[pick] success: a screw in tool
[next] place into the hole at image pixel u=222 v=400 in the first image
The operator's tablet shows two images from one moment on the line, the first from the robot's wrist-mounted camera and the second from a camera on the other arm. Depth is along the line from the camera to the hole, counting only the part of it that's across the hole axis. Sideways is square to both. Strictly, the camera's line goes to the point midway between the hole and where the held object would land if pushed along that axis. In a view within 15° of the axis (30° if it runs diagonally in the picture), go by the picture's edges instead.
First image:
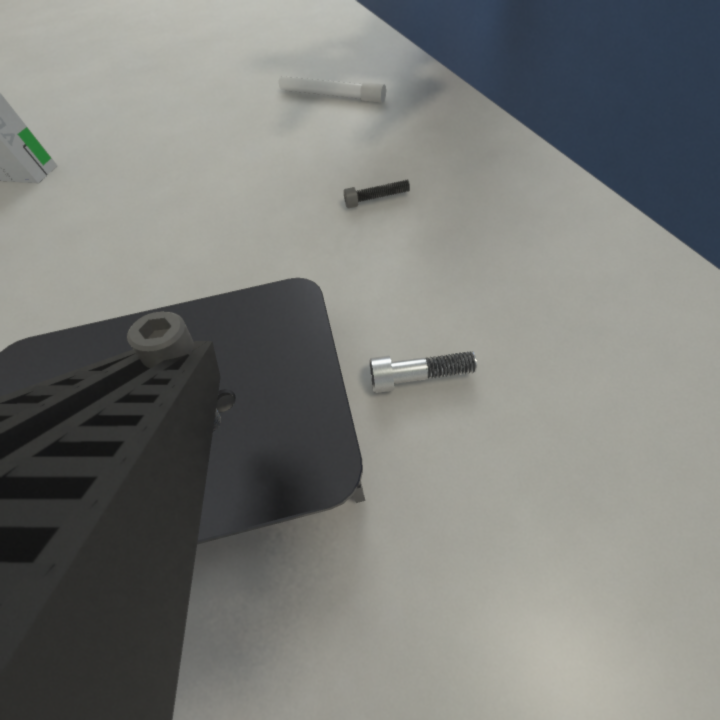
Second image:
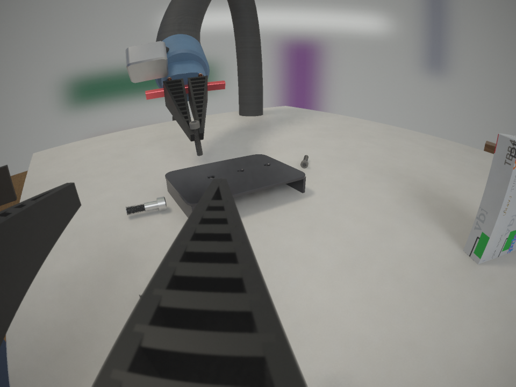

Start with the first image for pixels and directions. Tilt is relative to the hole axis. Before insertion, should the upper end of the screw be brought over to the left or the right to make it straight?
left
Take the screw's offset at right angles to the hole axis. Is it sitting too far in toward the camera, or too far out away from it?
Too far in toward the camera
